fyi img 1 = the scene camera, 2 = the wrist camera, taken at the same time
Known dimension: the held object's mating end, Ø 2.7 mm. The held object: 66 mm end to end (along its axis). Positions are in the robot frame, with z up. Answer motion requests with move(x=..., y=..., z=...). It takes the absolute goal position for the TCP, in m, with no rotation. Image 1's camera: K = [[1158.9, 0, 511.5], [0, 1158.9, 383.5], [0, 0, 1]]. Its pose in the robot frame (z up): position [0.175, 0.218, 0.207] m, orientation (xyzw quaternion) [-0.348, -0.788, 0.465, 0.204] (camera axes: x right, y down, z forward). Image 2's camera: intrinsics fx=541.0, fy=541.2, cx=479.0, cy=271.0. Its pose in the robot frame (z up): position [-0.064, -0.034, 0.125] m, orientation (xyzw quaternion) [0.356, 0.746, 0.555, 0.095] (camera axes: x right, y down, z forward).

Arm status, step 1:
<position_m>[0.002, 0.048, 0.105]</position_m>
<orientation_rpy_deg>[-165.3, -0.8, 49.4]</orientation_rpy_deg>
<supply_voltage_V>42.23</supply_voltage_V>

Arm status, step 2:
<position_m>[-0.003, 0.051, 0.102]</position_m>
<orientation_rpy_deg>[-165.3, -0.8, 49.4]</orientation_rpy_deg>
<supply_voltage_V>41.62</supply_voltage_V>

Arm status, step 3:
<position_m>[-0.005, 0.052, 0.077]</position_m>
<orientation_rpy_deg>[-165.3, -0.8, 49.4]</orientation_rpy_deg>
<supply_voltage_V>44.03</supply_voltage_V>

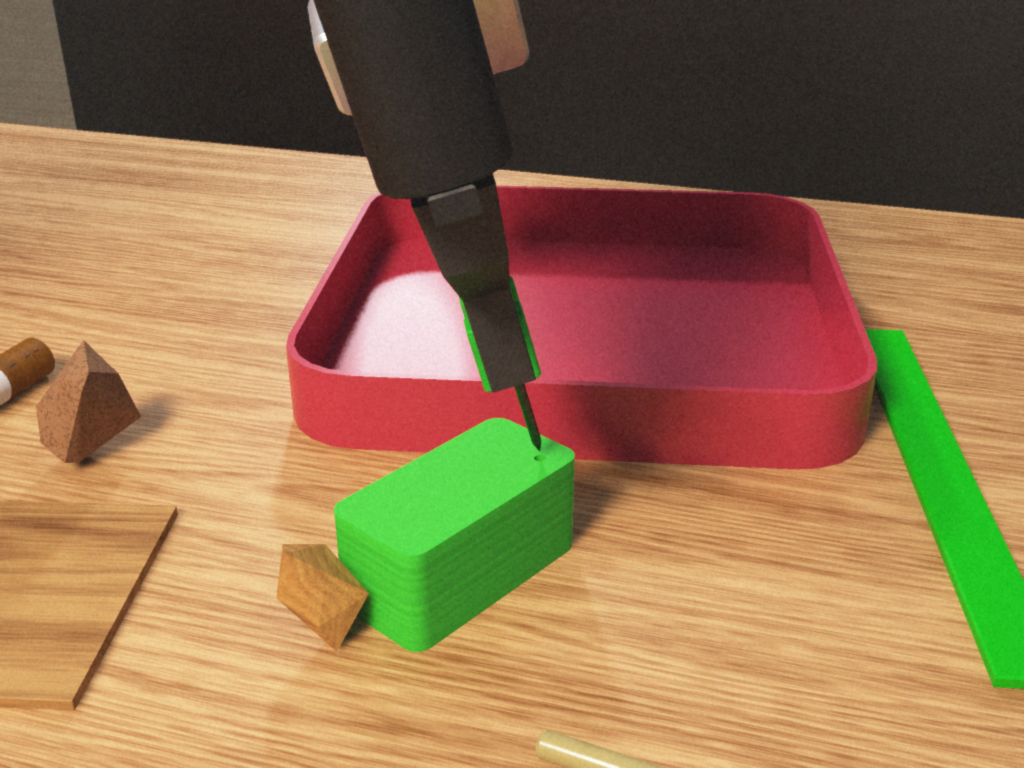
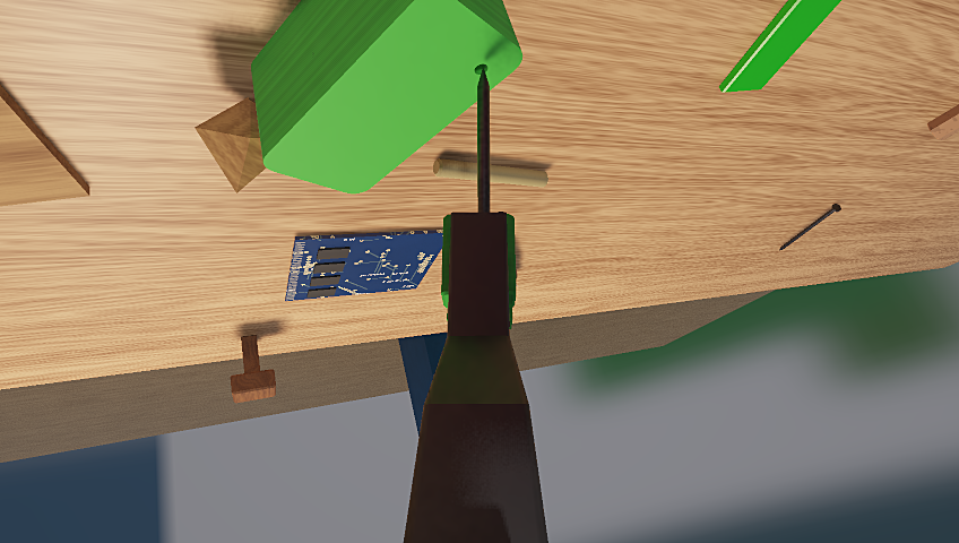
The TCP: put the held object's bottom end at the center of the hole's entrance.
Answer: move(x=-0.004, y=0.053, z=0.076)
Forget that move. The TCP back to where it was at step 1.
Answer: move(x=0.002, y=0.048, z=0.105)
